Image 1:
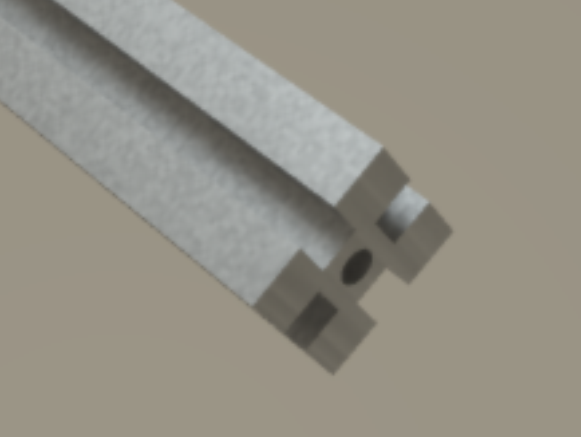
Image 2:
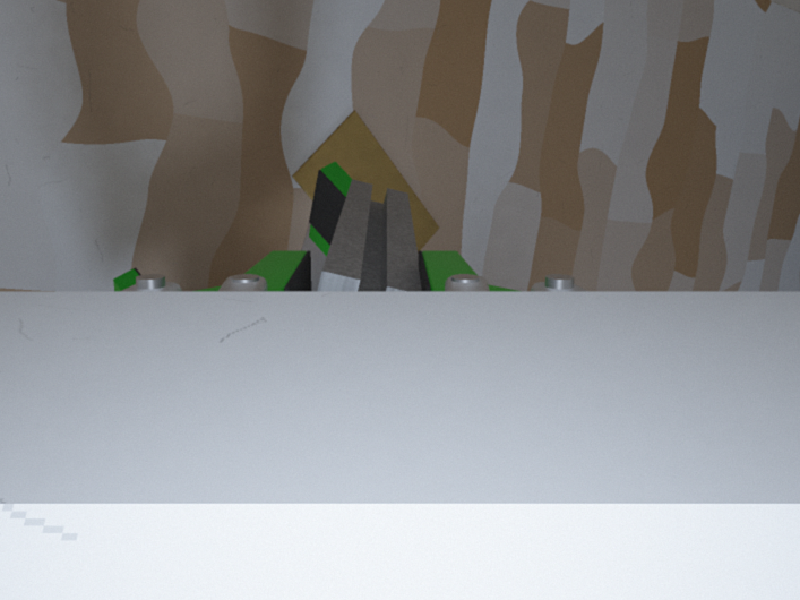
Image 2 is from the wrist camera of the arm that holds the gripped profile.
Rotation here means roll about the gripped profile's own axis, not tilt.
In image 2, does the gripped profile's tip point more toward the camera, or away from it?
Away
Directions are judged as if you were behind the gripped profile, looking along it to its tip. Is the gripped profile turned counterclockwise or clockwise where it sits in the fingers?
Clockwise
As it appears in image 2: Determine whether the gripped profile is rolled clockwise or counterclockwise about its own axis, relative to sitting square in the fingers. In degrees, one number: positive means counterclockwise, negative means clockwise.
-14
